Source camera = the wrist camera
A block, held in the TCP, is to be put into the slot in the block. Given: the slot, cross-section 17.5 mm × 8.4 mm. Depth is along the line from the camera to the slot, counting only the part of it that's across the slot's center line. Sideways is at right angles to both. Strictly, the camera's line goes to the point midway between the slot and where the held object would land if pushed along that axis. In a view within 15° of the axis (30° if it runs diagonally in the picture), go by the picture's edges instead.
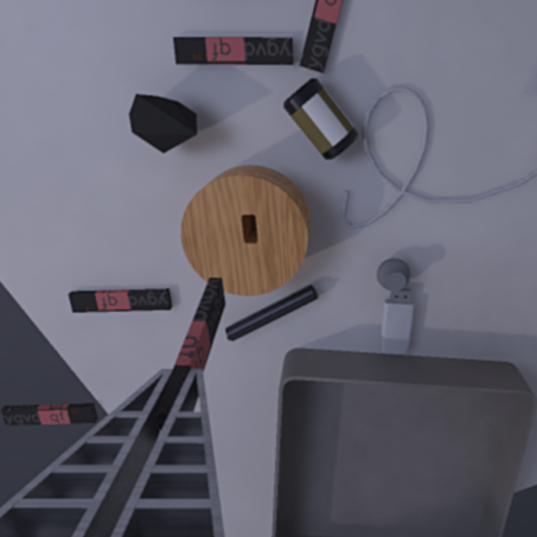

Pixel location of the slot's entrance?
(249, 229)
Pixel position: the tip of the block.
(217, 291)
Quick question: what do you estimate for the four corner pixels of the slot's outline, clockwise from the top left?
(240, 214), (255, 214), (258, 243), (243, 243)
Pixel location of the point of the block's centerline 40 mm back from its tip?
(191, 362)
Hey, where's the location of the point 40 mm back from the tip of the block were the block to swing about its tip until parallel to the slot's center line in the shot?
(191, 339)
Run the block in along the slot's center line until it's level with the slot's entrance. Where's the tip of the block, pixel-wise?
(249, 232)
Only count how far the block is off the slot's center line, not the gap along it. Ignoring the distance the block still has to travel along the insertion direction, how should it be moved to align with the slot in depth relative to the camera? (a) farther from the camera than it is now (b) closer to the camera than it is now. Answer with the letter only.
b
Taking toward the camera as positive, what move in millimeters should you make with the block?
1.7 mm
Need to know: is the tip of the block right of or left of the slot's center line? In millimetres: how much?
Right, 1.0 mm
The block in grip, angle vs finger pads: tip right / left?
Right
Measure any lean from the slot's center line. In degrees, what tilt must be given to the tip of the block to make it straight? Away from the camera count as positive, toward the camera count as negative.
+13°
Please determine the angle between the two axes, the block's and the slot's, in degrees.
14 degrees
